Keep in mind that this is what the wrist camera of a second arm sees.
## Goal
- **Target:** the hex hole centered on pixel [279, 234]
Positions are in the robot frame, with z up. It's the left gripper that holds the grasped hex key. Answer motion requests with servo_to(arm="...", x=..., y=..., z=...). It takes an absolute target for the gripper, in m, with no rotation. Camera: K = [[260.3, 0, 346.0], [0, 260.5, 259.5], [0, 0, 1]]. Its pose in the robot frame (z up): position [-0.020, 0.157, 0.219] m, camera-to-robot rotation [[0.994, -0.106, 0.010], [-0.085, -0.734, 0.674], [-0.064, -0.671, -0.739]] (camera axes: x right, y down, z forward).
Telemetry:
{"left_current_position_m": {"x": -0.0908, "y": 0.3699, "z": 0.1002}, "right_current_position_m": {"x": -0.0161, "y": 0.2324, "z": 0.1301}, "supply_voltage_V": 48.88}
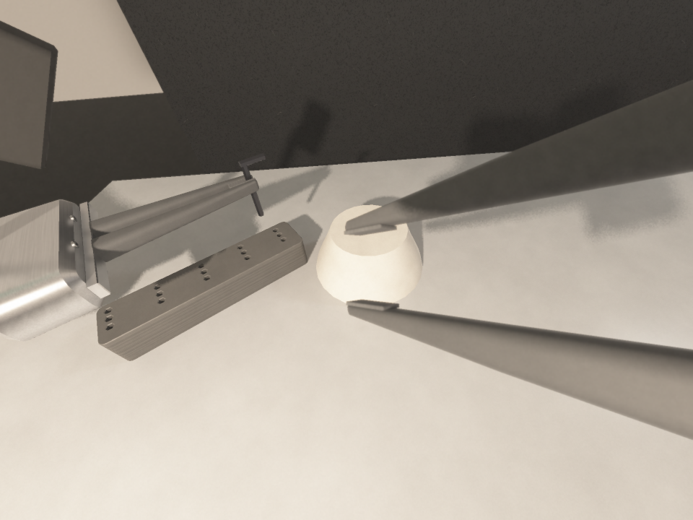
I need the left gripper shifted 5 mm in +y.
servo_to(arm="left", x=-0.0908, y=0.3749, z=0.1002)
